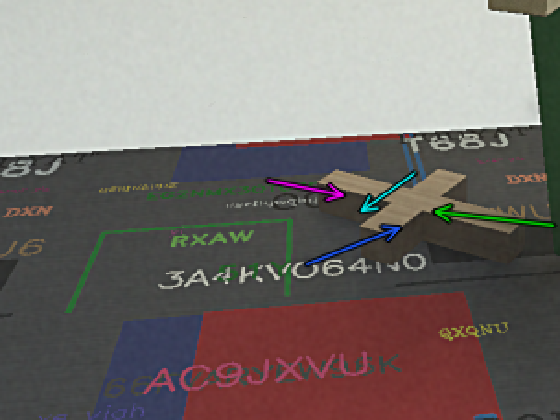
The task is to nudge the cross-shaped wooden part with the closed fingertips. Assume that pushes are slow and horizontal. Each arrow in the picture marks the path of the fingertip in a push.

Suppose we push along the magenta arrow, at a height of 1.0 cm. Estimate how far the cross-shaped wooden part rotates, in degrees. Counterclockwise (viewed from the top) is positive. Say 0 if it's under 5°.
0

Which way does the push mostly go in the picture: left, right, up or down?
right

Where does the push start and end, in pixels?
From (268, 180) to (342, 195)
